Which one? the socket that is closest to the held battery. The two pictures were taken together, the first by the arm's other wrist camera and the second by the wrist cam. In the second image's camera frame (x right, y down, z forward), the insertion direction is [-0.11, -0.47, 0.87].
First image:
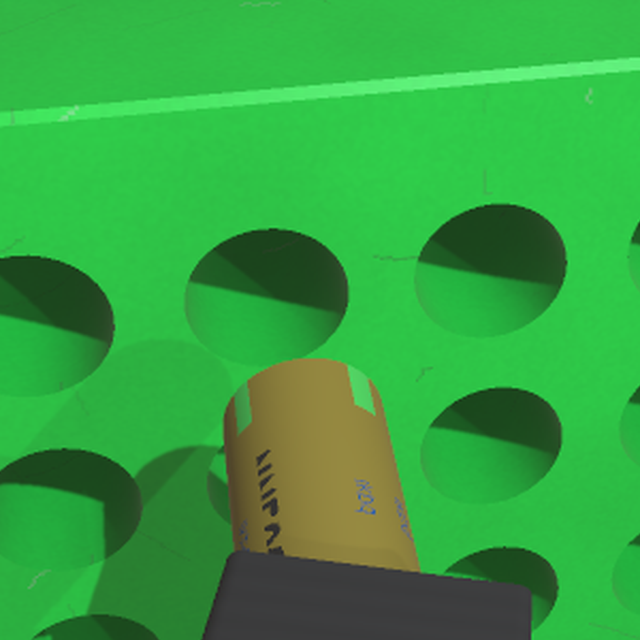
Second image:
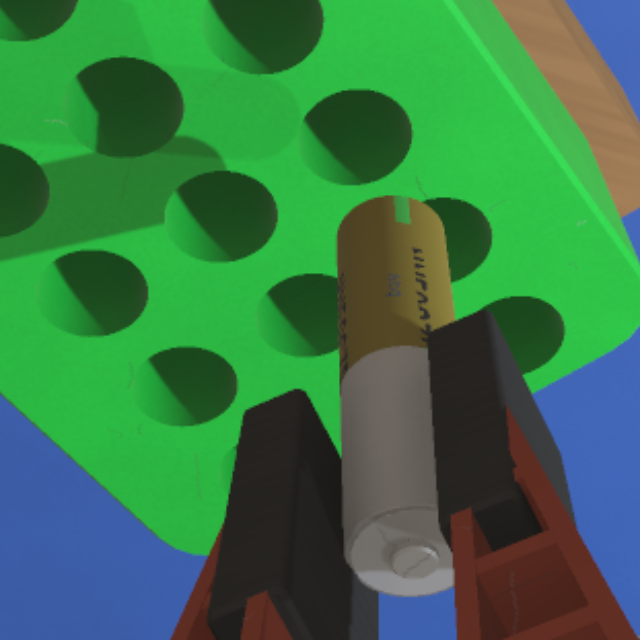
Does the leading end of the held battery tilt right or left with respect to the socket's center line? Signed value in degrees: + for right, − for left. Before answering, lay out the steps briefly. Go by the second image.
Leading end at (390, 236)
50 mm back along its center line: (414, 554)
If it were straight, that would be at (448, 540)
The difference has a component of 36.8 px left
At about 9.86 px/mm, that's 36.8 / 9.86 = 3.7 mm
Its rear end leans asin(3.7 / 50) = 4° that way, so its leading end points right
Answer: 4
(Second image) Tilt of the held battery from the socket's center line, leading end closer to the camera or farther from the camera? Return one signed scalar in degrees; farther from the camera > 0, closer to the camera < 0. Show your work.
If it were straight, the held battery would be seen about 38° from end-on
It's seen about 40° from end-on
Its rear end leans 40 - 38 = 2° farther from the camera, so its leading end points closer to the camera
Answer: -2
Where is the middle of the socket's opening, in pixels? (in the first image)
(267, 299)
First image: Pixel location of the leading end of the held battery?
(303, 417)
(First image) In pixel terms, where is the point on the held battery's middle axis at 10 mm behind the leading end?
(315, 494)
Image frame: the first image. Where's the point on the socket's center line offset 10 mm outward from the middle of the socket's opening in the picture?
(276, 353)
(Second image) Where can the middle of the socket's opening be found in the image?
(355, 138)
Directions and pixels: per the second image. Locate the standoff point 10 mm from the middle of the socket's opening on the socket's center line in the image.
(362, 177)
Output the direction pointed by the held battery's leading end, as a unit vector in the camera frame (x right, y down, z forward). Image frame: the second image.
[-0.04, -0.51, 0.86]
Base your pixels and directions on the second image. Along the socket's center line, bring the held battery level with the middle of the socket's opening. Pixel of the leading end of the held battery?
(371, 137)
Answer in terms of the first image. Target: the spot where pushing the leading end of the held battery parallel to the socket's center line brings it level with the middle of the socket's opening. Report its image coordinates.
(278, 281)
